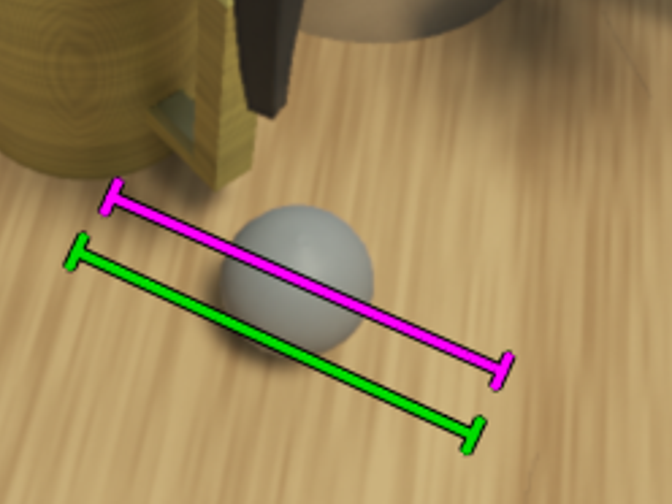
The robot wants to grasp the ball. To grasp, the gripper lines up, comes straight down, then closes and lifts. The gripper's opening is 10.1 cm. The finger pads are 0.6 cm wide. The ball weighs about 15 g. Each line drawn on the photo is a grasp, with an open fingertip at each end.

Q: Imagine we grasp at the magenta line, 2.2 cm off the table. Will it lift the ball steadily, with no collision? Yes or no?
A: Yes
